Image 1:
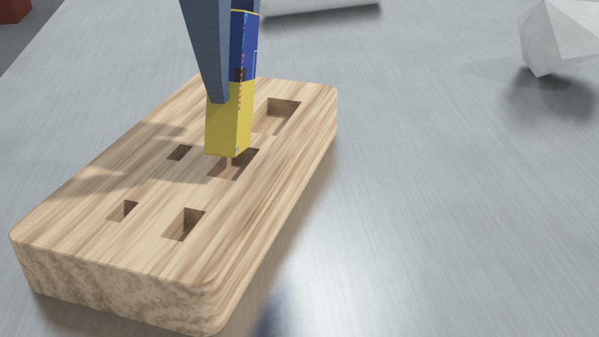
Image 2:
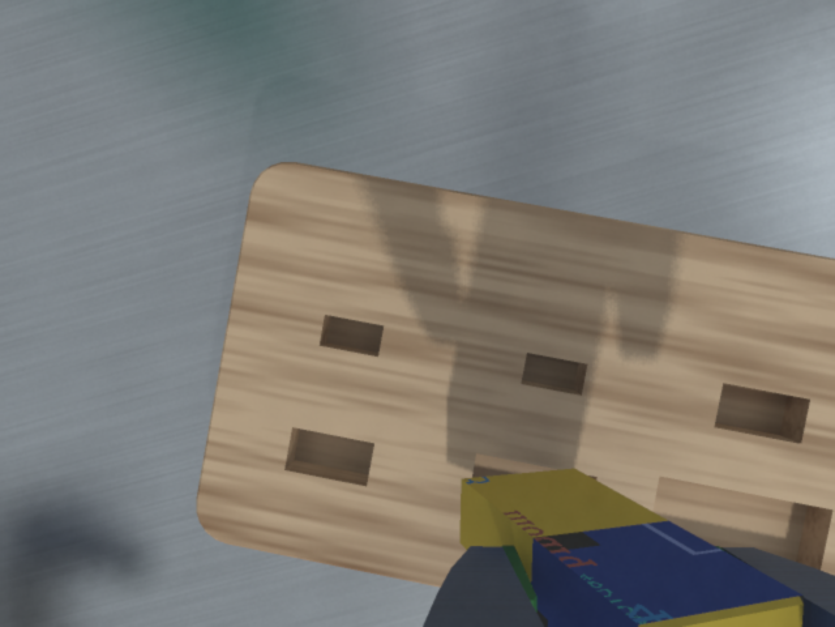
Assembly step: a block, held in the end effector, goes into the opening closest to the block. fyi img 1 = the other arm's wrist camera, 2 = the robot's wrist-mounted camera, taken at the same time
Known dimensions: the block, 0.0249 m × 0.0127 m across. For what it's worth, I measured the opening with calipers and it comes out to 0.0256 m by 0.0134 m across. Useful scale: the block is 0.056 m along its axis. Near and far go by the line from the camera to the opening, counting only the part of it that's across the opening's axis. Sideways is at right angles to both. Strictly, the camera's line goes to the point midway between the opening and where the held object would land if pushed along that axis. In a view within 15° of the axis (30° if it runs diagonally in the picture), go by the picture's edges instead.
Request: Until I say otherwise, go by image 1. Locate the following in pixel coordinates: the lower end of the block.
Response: [228, 150]
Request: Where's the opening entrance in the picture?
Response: [233, 161]
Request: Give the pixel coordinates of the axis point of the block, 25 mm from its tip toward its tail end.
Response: [231, 89]
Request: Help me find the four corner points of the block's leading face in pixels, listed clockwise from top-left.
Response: [205, 154], [223, 144], [248, 147], [233, 158]
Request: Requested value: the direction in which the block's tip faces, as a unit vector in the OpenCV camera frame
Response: [-0.09, 0.97, 0.23]
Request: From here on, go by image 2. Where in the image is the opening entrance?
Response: [530, 496]
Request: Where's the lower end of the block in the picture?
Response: [517, 503]
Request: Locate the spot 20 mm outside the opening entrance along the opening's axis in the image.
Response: [544, 528]
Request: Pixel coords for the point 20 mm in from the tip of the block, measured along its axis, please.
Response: [570, 543]
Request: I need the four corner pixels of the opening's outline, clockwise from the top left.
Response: [476, 453], [597, 477], [585, 539], [464, 515]
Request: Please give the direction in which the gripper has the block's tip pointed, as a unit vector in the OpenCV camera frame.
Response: [-0.31, -0.09, 0.95]
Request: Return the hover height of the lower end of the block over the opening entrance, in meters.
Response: 0.0076 m
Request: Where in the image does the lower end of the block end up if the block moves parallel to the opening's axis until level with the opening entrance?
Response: [513, 492]
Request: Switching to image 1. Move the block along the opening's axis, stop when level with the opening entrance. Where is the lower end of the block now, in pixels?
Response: [229, 166]
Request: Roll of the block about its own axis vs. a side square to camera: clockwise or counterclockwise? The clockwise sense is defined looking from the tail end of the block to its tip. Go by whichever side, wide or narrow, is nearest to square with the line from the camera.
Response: Clockwise
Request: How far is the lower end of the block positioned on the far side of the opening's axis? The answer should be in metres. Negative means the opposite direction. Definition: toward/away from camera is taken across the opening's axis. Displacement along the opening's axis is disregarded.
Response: -0.0032
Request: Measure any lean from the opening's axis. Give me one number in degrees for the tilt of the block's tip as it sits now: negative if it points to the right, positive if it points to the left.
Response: +10°
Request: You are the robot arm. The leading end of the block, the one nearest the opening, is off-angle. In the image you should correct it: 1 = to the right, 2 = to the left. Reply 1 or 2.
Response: 1
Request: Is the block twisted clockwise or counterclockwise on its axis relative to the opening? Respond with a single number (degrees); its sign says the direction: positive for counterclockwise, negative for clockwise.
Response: +10
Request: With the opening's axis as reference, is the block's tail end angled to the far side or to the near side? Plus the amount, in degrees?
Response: Far side, 19°
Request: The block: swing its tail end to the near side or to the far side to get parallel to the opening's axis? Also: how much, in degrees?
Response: Near side, 19°
